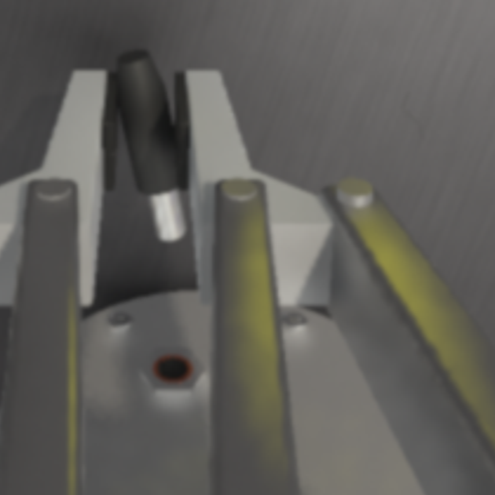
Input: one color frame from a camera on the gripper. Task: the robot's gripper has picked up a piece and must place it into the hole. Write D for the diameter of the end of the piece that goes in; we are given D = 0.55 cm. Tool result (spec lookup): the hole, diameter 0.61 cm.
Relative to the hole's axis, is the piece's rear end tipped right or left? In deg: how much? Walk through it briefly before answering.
Tip at [172, 234]
30 mm back along its center line: [139, 86]
If it were straight, that would be at [173, 83]
The difference has a component of 33.9 px left
At about 5.72 px/mm, that's 33.9 / 5.72 = 5.9 mm
Its rear end leans asin(5.9 / 30) = 11° that way, so its tip points right
Answer: 11° left
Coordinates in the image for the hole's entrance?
[172, 368]
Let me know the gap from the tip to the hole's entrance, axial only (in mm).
29.7
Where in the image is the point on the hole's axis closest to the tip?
[174, 232]
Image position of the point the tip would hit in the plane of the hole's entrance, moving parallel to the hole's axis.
[170, 371]
